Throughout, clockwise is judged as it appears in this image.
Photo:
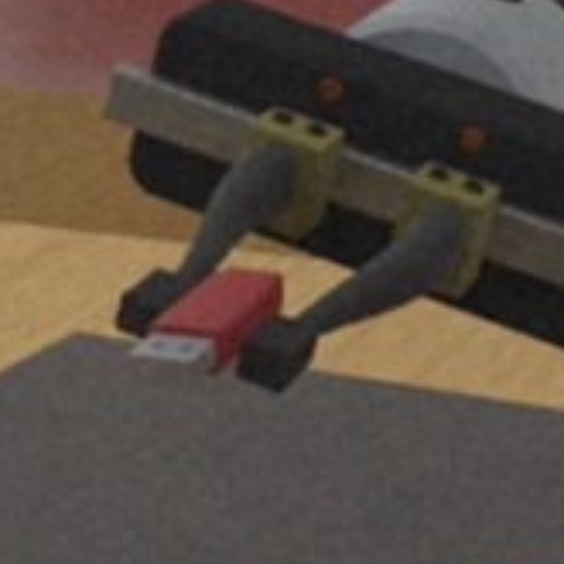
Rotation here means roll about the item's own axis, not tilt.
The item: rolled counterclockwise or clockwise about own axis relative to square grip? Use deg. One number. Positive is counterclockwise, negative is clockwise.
14
